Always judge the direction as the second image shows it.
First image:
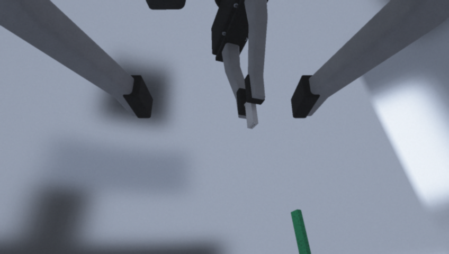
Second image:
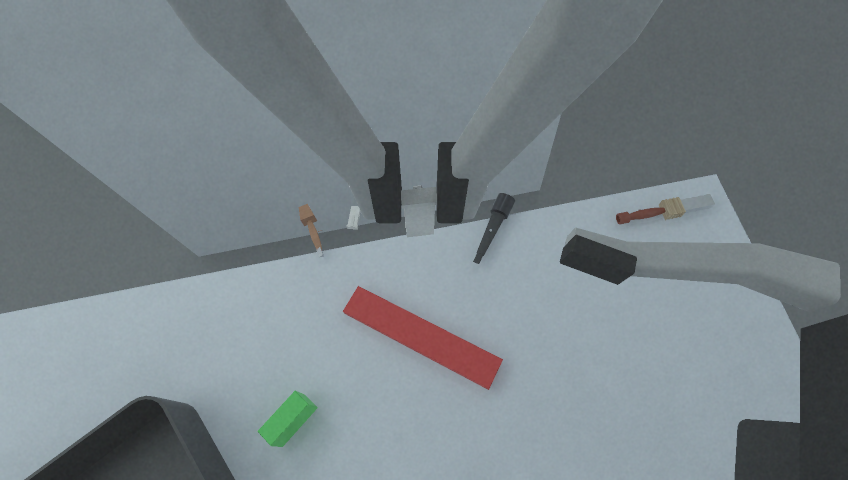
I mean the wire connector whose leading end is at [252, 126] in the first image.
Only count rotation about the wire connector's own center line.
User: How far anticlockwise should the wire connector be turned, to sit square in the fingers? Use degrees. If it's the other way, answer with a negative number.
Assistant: -7
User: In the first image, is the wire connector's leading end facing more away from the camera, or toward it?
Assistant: Toward
